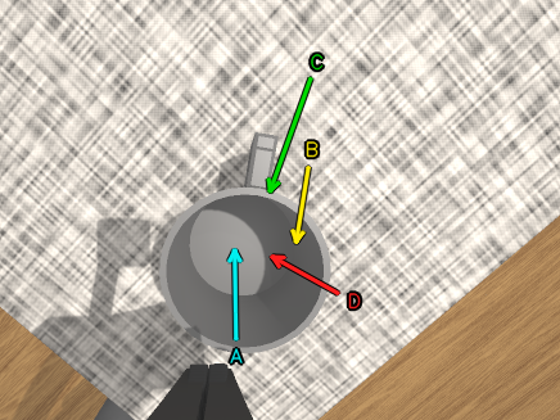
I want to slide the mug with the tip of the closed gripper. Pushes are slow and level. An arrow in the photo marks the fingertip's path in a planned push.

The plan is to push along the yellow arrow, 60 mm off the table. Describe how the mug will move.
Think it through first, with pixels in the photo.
The push goes from (308, 167) to (296, 241).
In the photo, it goes mostly down.
The center of mass is at (244, 245). Projected to the push's height, it's at (245, 252).
The push's line passes right of the center of mass.
Pushing down, right of the center of mass, turns it clockwise.
Answer: It slides, and turns clockwise by about 25° (seen from above).
